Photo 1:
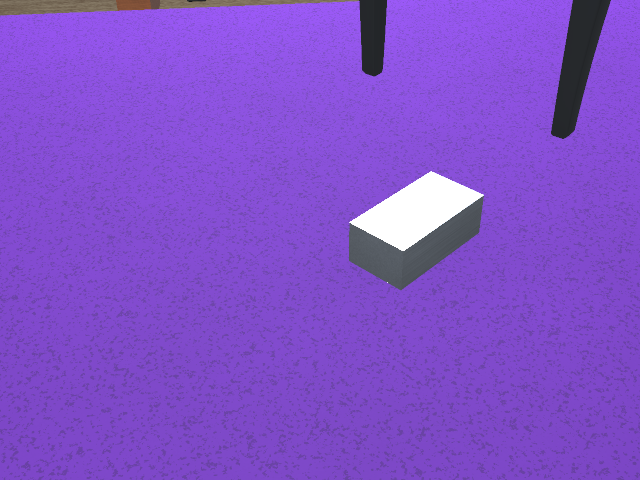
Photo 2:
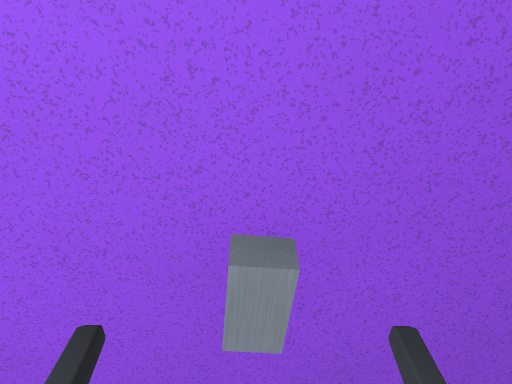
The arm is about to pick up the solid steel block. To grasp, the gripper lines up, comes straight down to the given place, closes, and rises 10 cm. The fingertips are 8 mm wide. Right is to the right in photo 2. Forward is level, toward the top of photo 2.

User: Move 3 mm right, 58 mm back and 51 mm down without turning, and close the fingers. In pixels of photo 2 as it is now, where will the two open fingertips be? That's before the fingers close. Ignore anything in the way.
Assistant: (170, 318) and (339, 319)

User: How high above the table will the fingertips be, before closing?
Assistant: 5 mm

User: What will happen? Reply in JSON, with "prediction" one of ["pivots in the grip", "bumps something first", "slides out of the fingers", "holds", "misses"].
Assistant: {"prediction": "holds"}
